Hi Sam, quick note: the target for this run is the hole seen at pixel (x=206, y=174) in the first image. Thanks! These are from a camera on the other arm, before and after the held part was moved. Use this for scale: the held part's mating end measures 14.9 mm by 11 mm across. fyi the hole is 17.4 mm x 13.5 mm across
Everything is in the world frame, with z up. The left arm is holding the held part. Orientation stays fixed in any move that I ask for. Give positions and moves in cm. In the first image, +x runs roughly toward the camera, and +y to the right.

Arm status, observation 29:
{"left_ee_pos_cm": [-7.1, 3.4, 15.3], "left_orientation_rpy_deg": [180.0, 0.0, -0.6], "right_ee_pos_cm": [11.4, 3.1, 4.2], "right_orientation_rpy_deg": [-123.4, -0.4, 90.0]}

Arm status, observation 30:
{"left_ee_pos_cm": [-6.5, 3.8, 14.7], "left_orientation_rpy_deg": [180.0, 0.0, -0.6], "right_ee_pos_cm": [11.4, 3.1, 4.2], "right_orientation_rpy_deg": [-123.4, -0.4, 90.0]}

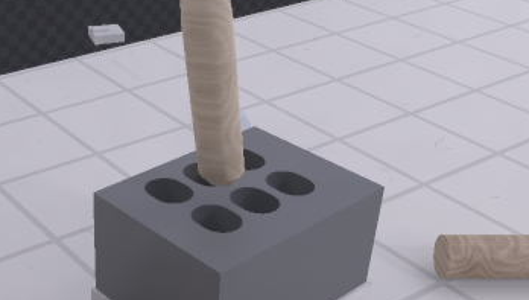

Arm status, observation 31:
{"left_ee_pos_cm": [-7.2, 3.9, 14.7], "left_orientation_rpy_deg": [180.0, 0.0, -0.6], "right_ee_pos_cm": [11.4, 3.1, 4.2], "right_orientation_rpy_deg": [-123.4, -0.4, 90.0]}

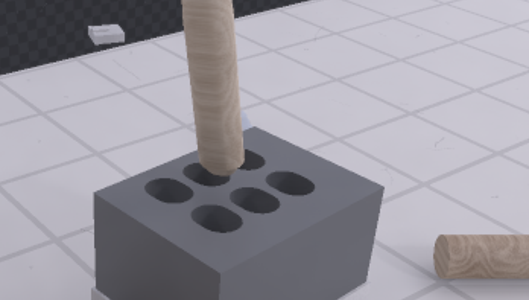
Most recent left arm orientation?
[180.0, 0.0, -0.6]
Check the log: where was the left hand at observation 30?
[-6.5, 3.8, 14.7]
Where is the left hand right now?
[-7.2, 3.9, 14.7]
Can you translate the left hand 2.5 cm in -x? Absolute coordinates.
[-9.7, 3.9, 14.7]
